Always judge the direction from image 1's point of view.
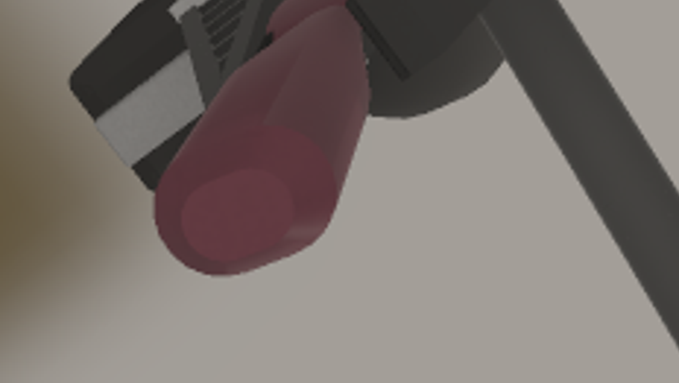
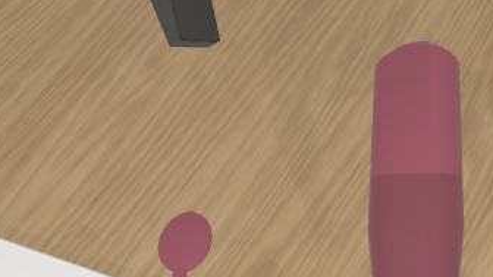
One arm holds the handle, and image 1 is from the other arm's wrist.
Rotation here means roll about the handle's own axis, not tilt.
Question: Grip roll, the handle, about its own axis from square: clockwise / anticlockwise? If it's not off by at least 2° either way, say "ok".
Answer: Clockwise
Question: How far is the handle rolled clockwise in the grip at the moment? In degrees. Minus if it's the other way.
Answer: 14
